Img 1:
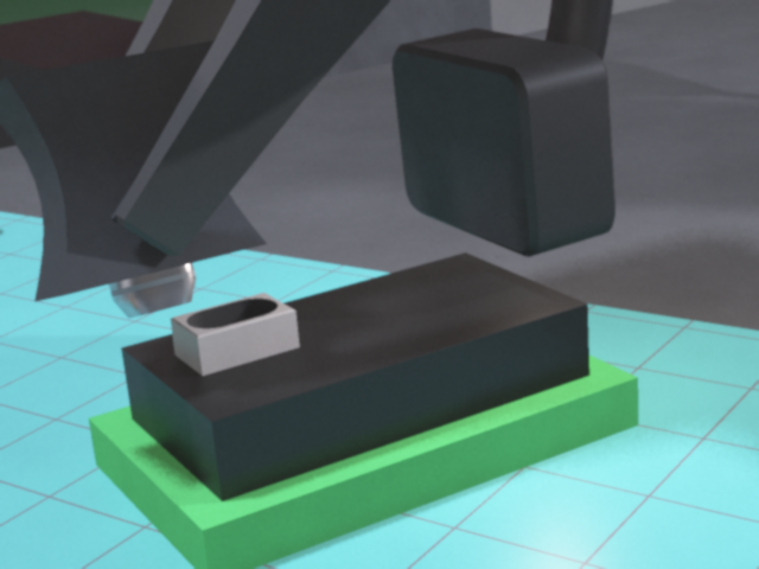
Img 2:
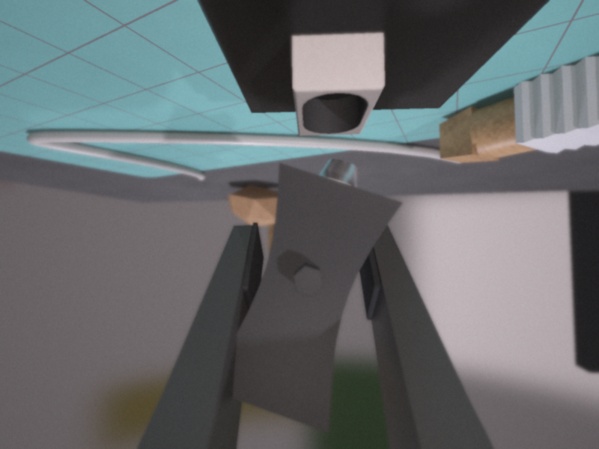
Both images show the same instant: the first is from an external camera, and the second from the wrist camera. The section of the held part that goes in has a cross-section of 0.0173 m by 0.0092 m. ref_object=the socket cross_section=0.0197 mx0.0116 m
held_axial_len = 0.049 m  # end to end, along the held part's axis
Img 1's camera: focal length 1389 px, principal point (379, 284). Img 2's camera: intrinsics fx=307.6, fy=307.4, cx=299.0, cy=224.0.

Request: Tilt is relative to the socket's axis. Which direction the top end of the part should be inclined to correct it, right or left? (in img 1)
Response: It should be inclined to the right.
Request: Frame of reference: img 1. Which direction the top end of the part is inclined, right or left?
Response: It is inclined to the left.
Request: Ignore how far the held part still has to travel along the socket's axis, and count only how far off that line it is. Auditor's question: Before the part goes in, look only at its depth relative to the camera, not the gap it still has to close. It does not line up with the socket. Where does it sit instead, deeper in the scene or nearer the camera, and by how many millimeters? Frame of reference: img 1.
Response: Nearer the camera, 9 mm
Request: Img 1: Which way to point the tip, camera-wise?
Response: Away from the camera.
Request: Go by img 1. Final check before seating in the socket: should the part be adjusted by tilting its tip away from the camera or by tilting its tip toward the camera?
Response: It should be adjusted by tilting its tip 17.8° away from the camera.
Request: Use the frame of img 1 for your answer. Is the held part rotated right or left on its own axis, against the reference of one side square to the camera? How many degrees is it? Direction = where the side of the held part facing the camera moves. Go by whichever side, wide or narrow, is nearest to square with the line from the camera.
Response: Right, 18.5°
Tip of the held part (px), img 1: (160, 309)
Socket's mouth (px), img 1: (232, 313)
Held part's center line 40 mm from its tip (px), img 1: (109, 112)
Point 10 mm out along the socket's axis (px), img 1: (227, 267)
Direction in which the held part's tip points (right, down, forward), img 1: [0.24, 0.97, 0.06]
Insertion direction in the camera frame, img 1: [0.08, 0.94, 0.34]
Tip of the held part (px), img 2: (341, 167)
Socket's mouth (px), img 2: (333, 116)
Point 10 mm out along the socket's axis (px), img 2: (333, 169)
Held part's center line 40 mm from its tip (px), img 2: (289, 325)
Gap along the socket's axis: 0.6 cm
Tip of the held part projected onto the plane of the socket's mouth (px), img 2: (341, 142)
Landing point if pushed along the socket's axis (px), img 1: (164, 338)
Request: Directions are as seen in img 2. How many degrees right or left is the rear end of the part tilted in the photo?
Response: 18.9° left.
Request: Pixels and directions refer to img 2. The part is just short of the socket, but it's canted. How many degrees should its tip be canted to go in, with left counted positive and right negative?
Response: +18.9°
